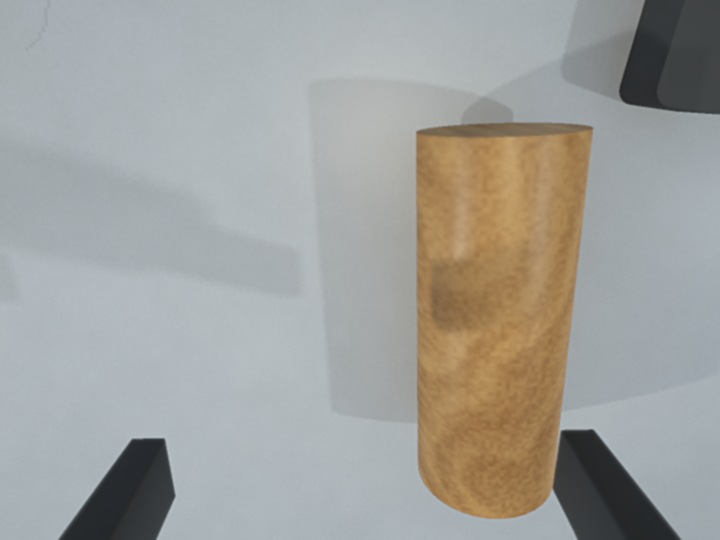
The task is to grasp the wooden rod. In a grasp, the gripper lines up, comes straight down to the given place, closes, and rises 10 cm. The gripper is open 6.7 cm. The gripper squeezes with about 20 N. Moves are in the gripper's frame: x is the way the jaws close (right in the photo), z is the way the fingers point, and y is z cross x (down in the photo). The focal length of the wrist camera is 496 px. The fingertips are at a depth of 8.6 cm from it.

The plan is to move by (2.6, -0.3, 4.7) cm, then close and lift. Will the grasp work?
Yes

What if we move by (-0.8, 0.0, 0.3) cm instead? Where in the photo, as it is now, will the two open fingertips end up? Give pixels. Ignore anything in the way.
(131, 457) and (504, 449)

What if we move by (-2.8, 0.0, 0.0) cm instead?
(12, 471) and (398, 463)

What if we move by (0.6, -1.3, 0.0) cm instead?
(196, 404) and (602, 396)

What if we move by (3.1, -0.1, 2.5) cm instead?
(351, 378) and (654, 372)

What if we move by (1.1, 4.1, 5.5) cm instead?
(290, 446) and (508, 441)

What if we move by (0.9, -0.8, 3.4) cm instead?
(256, 336) and (544, 331)
